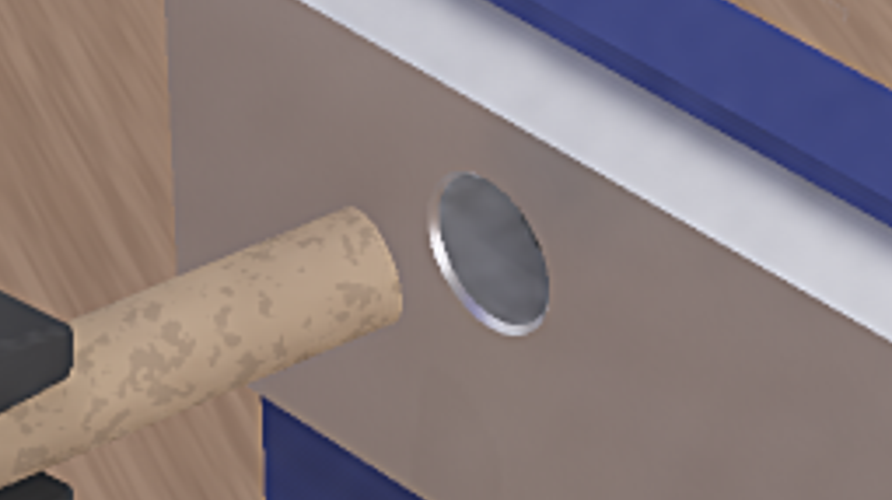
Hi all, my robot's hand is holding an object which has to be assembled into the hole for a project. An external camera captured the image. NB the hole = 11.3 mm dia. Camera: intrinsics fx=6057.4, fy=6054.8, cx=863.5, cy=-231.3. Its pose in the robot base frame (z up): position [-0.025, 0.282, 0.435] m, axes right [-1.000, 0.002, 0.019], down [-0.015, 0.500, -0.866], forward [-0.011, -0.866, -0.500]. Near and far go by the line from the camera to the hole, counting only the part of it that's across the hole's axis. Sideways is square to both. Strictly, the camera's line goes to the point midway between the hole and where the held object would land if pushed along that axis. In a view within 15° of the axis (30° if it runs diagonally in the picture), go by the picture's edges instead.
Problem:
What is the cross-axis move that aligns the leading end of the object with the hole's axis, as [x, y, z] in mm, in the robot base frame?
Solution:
[-1.2, 1.2, -2.7]

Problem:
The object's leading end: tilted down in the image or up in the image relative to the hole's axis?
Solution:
down

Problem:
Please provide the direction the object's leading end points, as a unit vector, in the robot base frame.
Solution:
[-0.83, -0.55, 0.07]

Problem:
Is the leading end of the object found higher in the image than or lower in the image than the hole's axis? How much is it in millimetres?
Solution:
3.1 mm higher

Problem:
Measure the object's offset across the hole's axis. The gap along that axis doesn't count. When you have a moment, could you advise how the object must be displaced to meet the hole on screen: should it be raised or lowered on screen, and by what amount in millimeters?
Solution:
Lowered, 3.1 mm

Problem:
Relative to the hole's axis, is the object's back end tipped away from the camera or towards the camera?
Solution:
away

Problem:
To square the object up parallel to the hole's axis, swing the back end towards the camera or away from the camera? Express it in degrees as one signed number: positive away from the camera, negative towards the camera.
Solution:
-12

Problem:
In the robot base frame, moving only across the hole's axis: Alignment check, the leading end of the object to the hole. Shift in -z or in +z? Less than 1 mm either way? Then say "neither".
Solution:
-z

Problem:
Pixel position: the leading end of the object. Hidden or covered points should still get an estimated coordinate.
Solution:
[370, 265]

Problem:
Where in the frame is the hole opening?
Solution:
[488, 253]

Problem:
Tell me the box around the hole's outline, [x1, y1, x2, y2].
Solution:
[433, 178, 543, 328]

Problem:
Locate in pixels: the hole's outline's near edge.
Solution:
[528, 232]

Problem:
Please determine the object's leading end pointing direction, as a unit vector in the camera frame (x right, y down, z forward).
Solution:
[0.83, -0.32, 0.46]

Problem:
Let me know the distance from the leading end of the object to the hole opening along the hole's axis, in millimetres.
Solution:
9.3

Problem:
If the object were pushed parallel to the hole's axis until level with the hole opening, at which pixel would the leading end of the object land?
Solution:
[470, 211]

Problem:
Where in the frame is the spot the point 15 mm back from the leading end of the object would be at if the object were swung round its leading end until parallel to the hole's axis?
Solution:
[201, 354]
